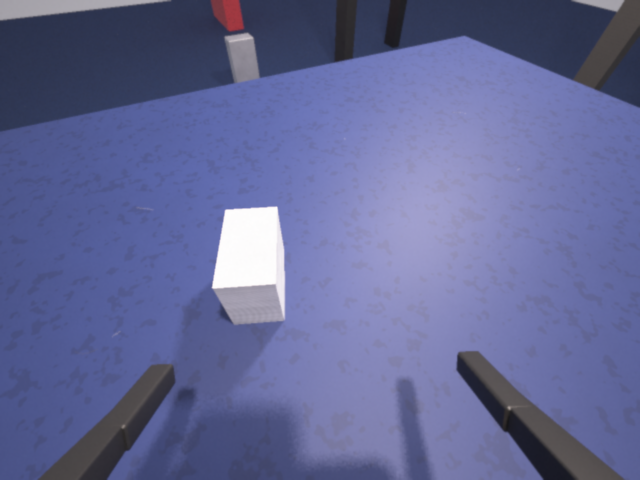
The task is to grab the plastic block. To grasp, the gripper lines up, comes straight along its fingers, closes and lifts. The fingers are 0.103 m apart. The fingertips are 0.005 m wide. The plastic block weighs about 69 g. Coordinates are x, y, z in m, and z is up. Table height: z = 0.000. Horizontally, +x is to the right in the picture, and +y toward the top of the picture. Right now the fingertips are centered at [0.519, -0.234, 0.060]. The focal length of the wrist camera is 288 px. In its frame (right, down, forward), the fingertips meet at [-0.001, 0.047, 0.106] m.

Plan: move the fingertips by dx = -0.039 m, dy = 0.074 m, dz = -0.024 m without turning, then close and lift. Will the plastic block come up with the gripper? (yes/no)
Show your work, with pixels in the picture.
Open fingertips: [164, 248] and [339, 243]
Their height above the table: 0.037 m
Way in: clear.
The fingers overlap it by 0.017 m from their tips.
Width at the pads: 0.031 m
Once gripped, the pads press on it head-on.
Weight: about 69 g
Center of mass: [255, 265]
The pads can hold that.
Answer: yes

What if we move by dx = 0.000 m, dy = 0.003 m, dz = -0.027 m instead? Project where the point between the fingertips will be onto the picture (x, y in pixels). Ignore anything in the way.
[317, 377]

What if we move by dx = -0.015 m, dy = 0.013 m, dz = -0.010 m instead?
[281, 342]
